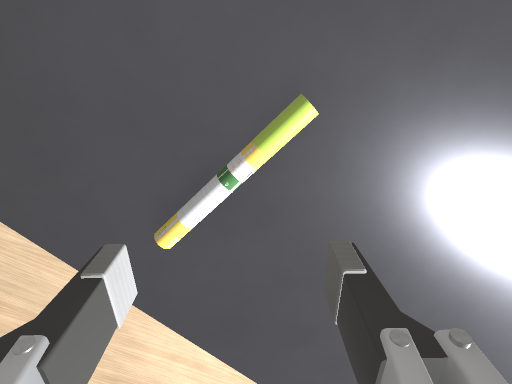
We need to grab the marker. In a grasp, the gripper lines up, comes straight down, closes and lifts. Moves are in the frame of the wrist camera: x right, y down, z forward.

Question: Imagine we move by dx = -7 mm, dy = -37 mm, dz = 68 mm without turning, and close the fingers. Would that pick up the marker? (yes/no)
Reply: no
